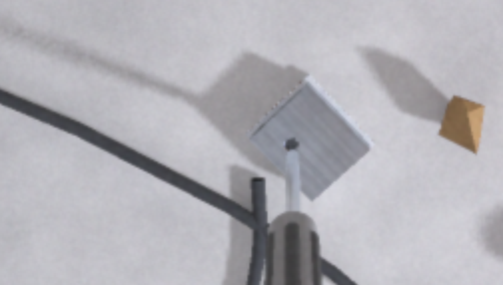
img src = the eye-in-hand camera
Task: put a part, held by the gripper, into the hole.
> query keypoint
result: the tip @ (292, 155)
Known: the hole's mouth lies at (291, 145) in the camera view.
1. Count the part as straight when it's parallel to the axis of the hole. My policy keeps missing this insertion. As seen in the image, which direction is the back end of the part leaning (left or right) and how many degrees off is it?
Right, 3 degrees
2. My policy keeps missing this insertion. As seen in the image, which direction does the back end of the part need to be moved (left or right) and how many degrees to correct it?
Left, 3 degrees
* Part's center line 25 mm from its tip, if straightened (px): (288, 180)
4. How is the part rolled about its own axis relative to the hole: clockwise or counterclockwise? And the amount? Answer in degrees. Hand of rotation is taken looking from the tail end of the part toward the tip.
Unclear from this view: somewhere between 20 degrees clockwise and 17 degrees counterclockwise. A closer look or another angle would help.
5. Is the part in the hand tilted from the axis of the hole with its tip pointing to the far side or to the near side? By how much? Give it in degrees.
7 degrees to the near side
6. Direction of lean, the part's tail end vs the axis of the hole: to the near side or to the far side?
Far side
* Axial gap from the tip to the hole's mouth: 3.7 mm
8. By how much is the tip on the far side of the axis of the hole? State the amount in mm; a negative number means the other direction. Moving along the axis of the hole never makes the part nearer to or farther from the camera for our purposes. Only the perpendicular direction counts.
2.1
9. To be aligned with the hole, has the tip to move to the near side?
Yes
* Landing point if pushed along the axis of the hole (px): (293, 151)
